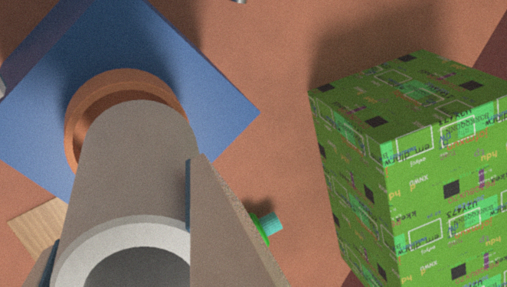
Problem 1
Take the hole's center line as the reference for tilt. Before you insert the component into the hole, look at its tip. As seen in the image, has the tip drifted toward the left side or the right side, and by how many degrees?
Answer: The right side, 7 degrees
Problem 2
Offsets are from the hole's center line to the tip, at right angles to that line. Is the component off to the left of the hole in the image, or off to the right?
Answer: It's off to the right.
